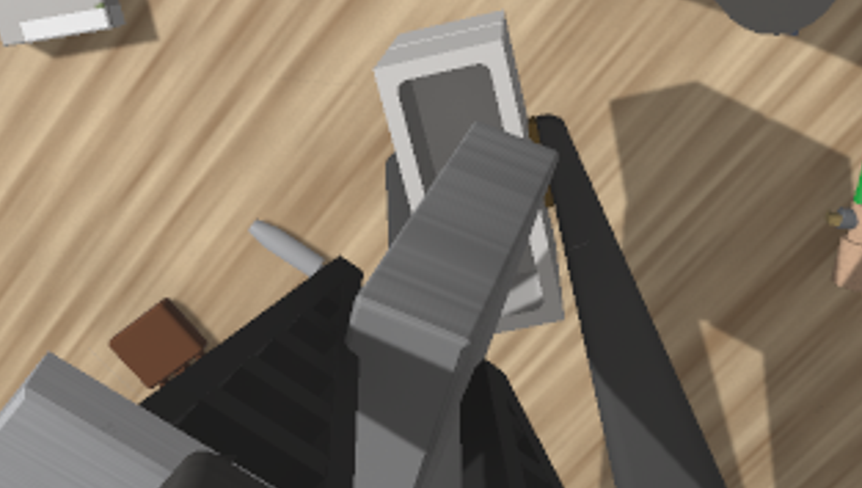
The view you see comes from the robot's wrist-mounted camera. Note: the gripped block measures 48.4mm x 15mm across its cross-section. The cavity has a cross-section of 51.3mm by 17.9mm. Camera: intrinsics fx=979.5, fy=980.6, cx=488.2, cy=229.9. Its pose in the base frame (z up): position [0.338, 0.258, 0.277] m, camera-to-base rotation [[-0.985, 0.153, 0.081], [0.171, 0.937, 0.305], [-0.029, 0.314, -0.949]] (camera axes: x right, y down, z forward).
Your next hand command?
Swing the gripped block's rear end 13° to the right and 13° nearer to the camera, pivoting on its leading end. Turn it 31° anticlockwise, as seen from its rear end. Shift the gripped block 2.3 mm to the left and 2.6 mm nearer to the camera. Then push it straight in.
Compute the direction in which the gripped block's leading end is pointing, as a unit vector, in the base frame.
[-0.27, -0.17, -0.95]
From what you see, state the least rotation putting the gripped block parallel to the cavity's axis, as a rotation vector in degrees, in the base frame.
[9, -16, 0]
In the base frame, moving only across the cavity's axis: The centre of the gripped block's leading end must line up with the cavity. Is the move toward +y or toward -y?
-y
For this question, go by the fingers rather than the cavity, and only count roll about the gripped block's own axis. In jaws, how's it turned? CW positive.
-26°
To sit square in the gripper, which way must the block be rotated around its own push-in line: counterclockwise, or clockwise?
It must be rotated clockwise, by 26 degrees.
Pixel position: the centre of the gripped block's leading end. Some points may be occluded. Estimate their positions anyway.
[480, 248]
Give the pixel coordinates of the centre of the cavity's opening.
[473, 200]
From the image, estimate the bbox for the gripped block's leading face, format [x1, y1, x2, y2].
[416, 123, 555, 356]
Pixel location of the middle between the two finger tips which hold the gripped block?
[412, 328]
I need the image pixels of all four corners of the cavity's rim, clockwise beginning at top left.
[394, 82], [488, 61], [545, 308], [459, 325]
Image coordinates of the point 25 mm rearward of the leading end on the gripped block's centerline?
[437, 331]
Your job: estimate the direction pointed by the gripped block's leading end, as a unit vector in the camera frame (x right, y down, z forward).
[0.26, -0.50, 0.83]
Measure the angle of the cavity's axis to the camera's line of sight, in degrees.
18
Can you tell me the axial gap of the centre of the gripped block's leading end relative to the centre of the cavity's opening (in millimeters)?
19.1
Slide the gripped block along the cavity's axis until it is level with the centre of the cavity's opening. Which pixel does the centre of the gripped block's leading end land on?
[483, 213]
